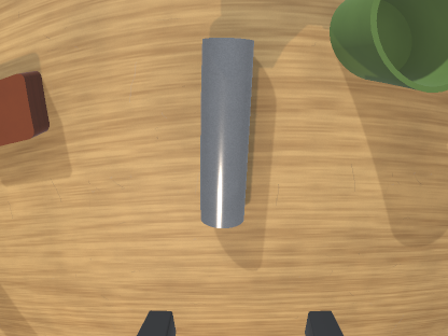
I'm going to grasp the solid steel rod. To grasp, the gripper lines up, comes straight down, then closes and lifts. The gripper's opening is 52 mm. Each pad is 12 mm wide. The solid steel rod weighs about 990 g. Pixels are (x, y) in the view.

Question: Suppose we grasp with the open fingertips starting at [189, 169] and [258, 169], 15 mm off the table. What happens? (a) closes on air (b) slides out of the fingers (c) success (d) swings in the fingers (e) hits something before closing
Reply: d
